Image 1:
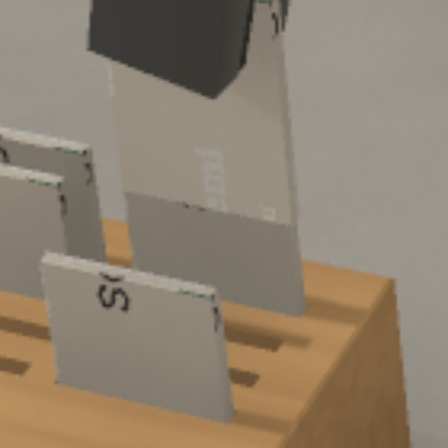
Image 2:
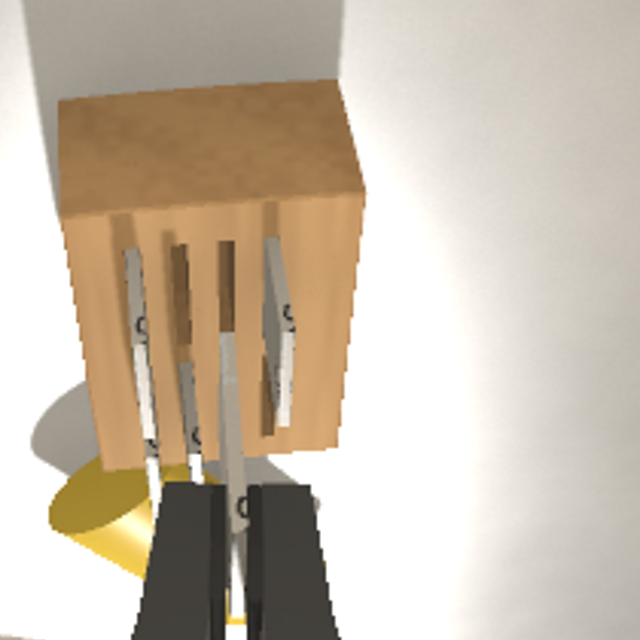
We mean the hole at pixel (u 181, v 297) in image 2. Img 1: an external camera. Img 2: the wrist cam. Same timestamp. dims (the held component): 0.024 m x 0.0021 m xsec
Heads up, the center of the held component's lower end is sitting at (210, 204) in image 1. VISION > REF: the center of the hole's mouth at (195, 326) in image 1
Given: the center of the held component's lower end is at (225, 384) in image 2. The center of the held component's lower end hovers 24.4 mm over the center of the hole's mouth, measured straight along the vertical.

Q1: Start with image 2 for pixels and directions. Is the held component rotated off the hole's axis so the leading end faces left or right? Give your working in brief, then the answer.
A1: Leading end at (225, 384)
30 mm back along its center line: (237, 564)
If it were straight, that would be at (248, 562)
The difference has a component of 11.1 px left
At about 7.53 px/mm, that's 11.1 / 7.53 = 1.5 mm
Its tail end leans asin(1.5 / 30) = 3° that way, so its leading end points right
Answer: right
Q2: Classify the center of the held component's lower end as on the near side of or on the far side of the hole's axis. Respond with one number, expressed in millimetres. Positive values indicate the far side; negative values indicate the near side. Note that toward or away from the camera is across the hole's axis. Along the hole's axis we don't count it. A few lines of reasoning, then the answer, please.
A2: Image 2: leading end at (225, 384), hole at (181, 297)
Image 1: leading end at (210, 204), hole at (195, 326)
Let g be the gap along the axis, d the offset away from image 2's camera, and s the offset to the right in image 2
s ≈ 5.1 mm
In image 2 it looks 13.4 mm out along the axis: 0.74 g + 0.67 d - 0.01 s = 13.4
In image 1 it looks 3.7 mm across the axis (right is positive): -0.88 d - 0.47 s = 3.7
Solving: g = 24.5 mm, d = -6.9 mm
Answer: -6.9
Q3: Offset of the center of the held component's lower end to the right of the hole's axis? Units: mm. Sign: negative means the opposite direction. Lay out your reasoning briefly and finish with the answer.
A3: Leading end at (225, 384), hole at (181, 297)
Gap along the axis ≈ 24.4 mm
Pushed straight in, it lands at (210, 264)
Its miss has a component of 32.2 px right
Scale that way ≈ 6.27 px/mm
Offset = 32.2 / 6.27 = 5.1 mm
Answer: 5.1
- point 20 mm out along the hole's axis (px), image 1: (179, 200)
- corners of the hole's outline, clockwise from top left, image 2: (170, 245), (187, 243), (192, 344), (177, 345)
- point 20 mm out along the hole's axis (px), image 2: (192, 393)
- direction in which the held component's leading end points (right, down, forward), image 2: [-0.08, -0.89, 0.44]
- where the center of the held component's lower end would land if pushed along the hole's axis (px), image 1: (229, 361)
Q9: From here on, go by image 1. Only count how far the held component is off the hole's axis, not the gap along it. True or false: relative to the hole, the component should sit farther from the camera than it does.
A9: True
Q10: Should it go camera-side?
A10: No.
